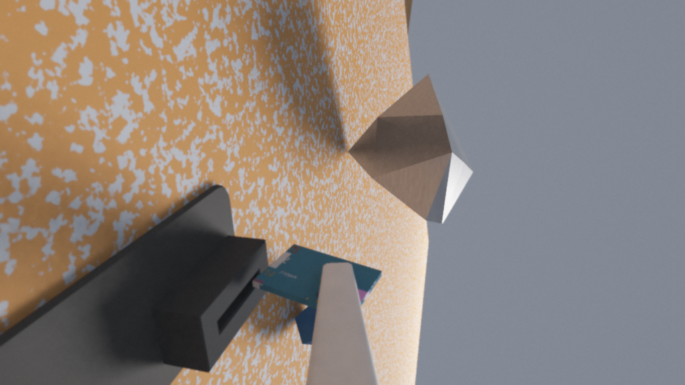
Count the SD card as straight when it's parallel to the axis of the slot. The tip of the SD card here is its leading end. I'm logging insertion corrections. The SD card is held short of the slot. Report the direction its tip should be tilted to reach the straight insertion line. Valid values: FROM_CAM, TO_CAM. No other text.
TO_CAM
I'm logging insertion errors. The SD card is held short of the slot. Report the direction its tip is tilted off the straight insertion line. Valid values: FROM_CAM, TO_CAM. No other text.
FROM_CAM
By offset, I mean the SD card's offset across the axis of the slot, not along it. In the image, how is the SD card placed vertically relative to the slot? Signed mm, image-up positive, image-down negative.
+11.7 mm
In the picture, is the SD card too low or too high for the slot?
It's too high in the picture.
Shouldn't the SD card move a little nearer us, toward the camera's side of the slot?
Yes
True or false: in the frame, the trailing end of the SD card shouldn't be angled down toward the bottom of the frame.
True
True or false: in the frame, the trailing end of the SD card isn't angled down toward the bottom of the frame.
False
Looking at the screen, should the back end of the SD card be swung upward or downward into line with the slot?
upward
